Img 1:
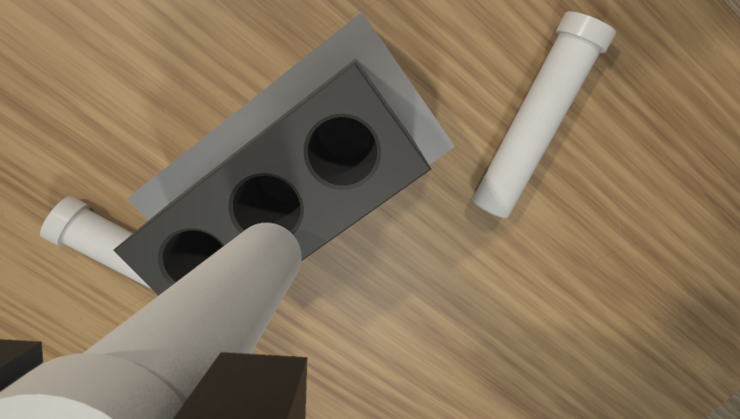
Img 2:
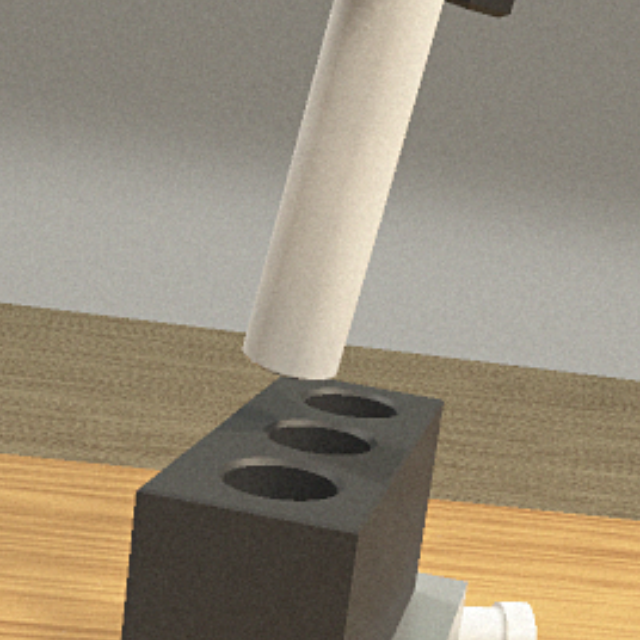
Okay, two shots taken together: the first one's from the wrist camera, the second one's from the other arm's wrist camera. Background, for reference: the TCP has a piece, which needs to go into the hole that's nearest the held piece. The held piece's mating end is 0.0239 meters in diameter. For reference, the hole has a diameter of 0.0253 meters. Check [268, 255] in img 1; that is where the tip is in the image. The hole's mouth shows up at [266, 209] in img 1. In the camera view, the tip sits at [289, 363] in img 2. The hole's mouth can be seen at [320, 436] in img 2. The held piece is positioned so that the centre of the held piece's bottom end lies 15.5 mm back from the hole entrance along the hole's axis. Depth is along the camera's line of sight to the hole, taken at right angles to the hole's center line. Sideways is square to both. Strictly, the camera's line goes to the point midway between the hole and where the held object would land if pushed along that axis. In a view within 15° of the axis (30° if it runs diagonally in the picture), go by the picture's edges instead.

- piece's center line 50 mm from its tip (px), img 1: [222, 307]
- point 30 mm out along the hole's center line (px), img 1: [249, 239]
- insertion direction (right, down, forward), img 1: [-0.02, -0.31, 0.95]
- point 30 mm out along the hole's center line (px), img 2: [336, 317]
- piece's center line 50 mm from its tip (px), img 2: [342, 169]
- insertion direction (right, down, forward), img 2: [-0.15, 0.96, 0.23]
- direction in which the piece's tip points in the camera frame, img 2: [-0.29, 0.91, 0.29]
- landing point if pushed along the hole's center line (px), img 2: [281, 423]
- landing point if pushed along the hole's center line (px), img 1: [275, 239]
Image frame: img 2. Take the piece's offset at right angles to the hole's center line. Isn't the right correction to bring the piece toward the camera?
Yes
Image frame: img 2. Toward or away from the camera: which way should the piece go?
Toward the camera
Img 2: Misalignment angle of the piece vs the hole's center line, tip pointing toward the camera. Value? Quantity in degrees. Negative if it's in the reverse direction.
-5
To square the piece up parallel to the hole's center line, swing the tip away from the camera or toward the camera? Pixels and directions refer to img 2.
toward
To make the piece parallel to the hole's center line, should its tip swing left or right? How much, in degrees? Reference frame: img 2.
right, 8°
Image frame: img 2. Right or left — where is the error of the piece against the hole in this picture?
Left
